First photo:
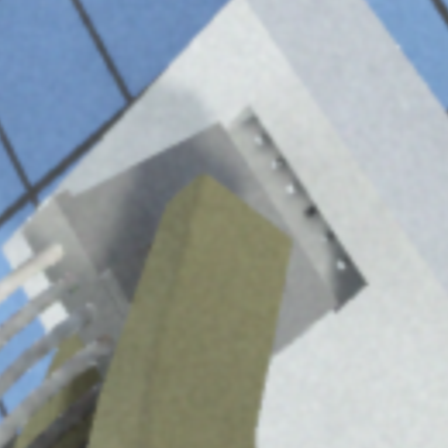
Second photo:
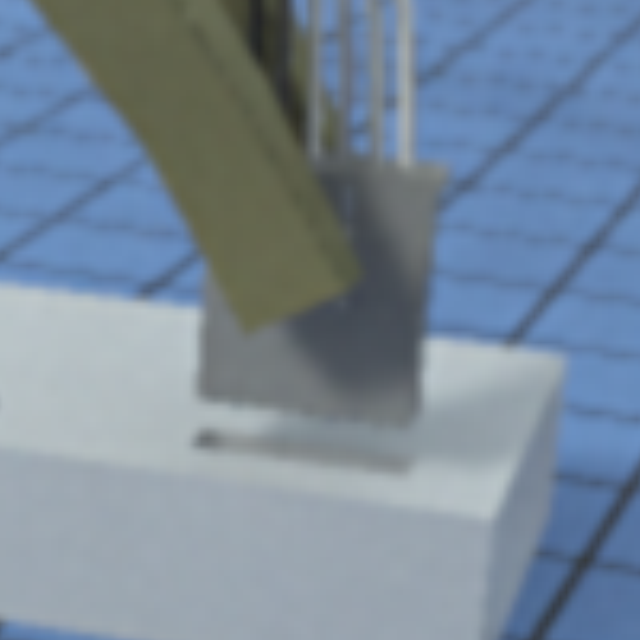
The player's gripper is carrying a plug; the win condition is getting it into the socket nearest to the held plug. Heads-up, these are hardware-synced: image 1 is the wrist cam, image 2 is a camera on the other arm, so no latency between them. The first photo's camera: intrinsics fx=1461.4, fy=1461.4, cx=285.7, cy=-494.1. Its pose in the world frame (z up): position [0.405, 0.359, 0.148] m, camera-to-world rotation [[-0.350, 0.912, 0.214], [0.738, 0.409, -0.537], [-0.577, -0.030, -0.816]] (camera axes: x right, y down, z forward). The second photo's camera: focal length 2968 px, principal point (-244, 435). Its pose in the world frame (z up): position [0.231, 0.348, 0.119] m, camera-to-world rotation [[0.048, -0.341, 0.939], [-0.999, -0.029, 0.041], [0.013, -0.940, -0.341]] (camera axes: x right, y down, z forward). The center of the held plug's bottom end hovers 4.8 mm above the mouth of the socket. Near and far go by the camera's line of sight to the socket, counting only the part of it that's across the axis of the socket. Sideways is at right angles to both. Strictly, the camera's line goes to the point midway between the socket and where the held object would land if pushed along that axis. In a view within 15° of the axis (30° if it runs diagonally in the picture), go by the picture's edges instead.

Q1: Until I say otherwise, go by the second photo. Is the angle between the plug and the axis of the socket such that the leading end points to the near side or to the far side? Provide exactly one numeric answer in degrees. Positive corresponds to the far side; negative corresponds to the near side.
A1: 0
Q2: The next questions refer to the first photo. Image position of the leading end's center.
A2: (264, 223)
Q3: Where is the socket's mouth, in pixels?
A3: (290, 206)
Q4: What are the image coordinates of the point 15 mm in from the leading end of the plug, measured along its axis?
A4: (171, 281)
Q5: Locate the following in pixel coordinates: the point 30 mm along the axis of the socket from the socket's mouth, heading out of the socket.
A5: (98, 327)
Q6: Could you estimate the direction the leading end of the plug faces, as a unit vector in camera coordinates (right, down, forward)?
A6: [0.58, 0.03, 0.82]
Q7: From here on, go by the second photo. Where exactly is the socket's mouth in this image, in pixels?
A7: (303, 452)
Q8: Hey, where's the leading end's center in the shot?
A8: (306, 406)
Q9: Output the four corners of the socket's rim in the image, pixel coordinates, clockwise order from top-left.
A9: (203, 428), (418, 458), (407, 478), (188, 446)
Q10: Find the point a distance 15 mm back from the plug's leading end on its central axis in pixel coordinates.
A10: (318, 259)
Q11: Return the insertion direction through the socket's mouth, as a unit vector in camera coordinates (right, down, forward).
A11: [-0.01, 0.94, 0.34]
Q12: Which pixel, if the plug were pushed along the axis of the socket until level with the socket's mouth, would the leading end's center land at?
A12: (303, 452)
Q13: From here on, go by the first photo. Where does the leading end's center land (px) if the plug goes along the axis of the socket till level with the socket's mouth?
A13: (290, 206)
